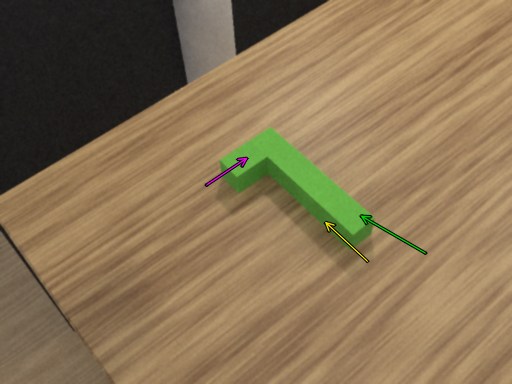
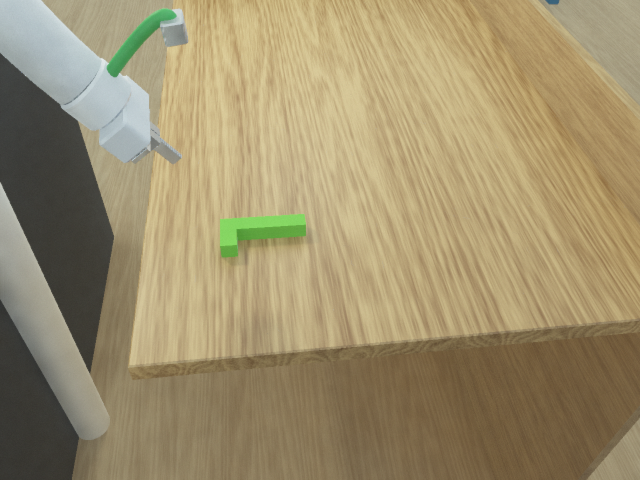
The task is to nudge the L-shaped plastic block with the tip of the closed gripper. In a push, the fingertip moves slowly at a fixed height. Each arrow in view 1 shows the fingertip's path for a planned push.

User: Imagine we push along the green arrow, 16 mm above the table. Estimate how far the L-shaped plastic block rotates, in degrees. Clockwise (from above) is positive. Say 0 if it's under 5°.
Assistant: 0
